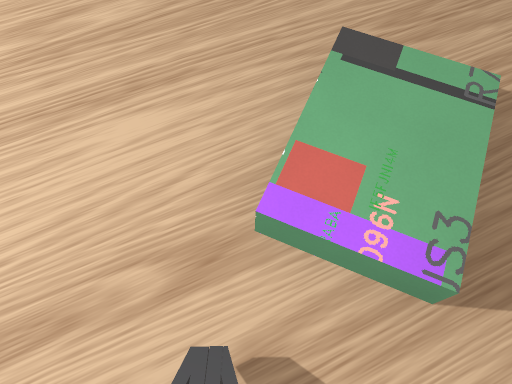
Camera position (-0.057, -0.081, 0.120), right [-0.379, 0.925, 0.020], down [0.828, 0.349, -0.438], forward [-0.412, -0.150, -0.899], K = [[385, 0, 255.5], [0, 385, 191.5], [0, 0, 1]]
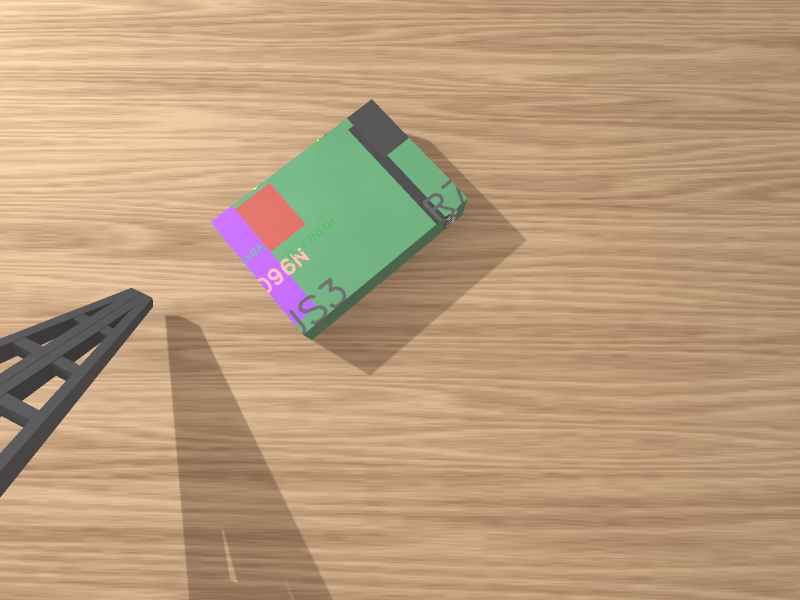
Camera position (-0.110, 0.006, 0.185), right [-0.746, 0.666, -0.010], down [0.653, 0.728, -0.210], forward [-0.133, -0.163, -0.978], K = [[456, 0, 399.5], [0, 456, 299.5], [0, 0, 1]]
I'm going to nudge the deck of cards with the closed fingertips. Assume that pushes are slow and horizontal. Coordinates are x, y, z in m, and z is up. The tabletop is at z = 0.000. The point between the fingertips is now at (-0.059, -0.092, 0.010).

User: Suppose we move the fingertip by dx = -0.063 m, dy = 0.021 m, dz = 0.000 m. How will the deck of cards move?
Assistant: It slides along with almost no turn.

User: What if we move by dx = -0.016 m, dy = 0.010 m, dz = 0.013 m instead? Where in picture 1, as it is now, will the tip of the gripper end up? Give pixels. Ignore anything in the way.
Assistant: (268, 300)

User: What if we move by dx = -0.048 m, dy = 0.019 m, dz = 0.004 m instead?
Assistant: (334, 216)
